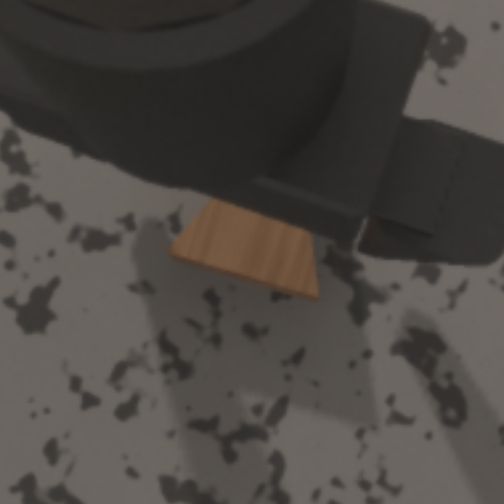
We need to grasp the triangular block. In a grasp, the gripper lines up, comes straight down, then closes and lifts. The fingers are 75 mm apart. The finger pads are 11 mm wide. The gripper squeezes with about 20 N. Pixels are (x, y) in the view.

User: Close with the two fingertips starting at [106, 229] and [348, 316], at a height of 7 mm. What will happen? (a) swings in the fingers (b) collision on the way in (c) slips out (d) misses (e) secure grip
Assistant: e
